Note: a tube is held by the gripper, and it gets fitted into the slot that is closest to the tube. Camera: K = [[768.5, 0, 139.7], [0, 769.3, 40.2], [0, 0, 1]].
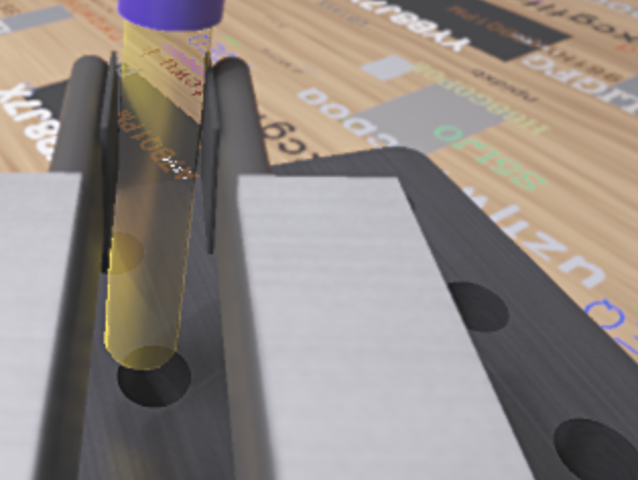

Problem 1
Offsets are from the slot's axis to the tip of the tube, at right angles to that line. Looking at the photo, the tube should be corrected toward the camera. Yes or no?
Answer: No

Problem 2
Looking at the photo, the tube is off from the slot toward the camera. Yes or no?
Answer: Yes

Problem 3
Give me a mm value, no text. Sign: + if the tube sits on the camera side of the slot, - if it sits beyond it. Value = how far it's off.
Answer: 1.4

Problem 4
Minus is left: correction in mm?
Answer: 2.1 mm

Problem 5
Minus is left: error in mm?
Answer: -2.1 mm

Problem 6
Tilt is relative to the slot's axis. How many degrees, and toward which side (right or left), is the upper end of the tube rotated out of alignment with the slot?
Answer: 4° to the right

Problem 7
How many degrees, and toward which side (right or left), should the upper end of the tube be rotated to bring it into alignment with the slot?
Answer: 4° to the left

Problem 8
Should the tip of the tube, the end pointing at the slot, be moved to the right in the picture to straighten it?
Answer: Yes

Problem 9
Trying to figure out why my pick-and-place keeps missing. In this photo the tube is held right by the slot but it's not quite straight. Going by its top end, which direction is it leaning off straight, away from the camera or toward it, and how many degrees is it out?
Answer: Away from the camera, 4°

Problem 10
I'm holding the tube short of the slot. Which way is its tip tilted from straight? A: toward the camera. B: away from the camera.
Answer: A
